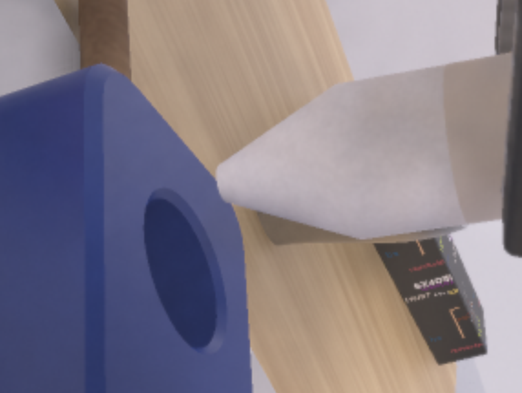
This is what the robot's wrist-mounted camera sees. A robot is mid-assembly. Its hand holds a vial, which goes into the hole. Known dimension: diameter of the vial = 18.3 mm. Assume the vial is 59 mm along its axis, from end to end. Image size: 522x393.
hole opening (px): (188, 272)
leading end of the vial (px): (223, 183)
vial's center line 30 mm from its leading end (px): (461, 145)
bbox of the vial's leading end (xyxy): [216, 164, 230, 202]
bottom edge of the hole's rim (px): (212, 345)
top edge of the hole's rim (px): (163, 196)
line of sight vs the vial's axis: 70 deg
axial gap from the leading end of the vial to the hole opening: 11.3 mm
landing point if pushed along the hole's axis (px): (142, 207)
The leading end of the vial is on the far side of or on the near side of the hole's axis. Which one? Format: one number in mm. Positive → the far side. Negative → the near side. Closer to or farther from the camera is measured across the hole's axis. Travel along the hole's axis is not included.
-7.3
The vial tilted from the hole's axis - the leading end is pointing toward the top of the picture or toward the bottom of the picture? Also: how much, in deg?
up, 6 deg
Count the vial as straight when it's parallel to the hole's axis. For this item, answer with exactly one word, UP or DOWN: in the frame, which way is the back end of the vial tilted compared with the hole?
DOWN
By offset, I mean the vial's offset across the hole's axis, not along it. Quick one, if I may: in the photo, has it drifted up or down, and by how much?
Up, 9.4 mm
